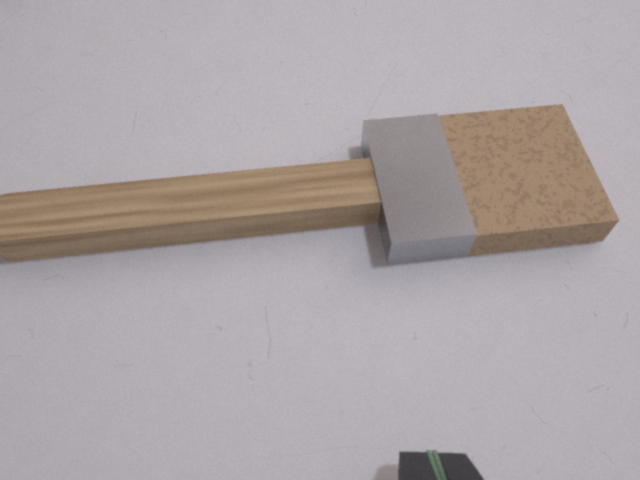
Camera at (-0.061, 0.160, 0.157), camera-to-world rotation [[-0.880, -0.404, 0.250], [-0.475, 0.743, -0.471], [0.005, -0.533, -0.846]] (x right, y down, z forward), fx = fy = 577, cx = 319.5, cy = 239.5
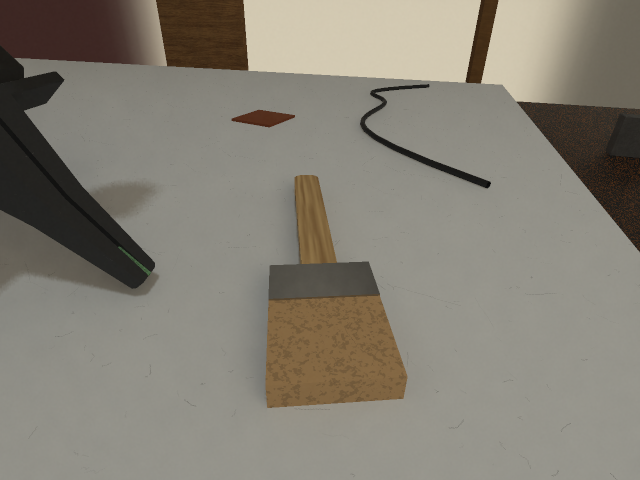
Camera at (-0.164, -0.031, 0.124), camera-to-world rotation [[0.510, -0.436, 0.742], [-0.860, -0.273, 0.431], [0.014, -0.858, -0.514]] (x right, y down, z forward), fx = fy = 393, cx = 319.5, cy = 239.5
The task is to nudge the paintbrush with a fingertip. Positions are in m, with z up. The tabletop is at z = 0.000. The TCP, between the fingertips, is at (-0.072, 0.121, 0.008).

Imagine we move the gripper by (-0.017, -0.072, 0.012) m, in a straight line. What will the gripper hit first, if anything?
Nothing

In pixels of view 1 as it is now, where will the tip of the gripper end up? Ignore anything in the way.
(591, 247)

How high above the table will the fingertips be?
0.019 m
